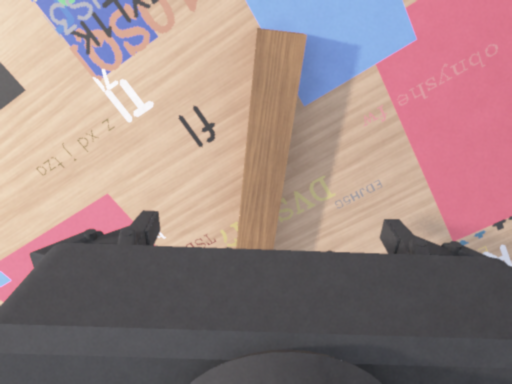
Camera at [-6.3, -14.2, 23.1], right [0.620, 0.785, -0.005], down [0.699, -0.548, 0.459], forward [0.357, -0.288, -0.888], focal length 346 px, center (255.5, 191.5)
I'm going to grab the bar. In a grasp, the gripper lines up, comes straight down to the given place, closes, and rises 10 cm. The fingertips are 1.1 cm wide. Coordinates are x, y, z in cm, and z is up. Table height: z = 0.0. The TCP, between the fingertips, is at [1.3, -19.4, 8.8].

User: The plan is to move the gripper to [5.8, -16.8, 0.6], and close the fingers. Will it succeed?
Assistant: No

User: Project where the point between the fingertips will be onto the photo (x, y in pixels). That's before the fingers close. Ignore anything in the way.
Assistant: [332, 185]

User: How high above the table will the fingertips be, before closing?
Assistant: 0.6 cm
